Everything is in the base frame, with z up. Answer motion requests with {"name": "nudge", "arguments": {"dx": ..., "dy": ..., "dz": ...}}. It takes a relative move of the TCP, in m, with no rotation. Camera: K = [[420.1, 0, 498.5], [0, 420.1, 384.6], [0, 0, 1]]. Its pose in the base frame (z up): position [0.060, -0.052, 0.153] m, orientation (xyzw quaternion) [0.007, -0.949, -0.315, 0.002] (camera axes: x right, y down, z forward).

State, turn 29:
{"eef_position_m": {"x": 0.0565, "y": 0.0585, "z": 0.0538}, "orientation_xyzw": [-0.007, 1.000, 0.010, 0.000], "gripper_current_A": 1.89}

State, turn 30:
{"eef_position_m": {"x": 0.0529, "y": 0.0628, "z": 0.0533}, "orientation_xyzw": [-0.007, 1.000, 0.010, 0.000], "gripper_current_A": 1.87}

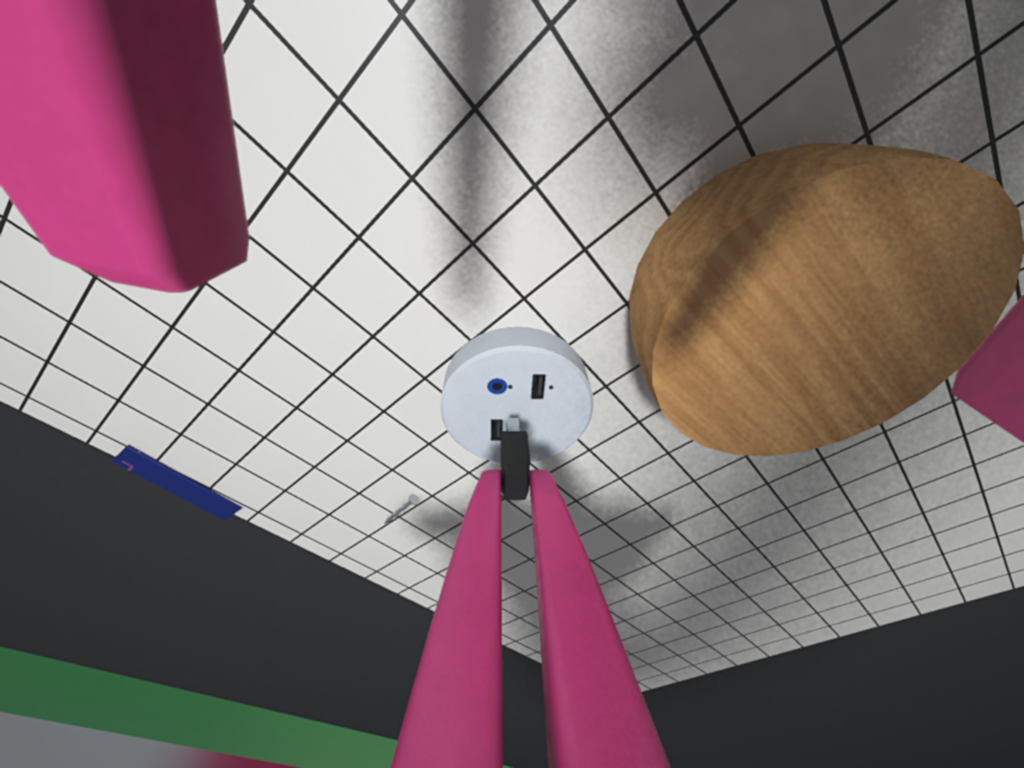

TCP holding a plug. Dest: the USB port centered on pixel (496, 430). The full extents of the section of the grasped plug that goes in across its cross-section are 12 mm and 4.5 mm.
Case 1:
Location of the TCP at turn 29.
{"x": 0.0565, "y": 0.0585, "z": 0.0538}
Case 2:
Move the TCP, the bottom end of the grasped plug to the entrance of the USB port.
{"name": "nudge", "arguments": {"dx": 0.0066, "dy": 0.0083, "dz": -0.0087}}
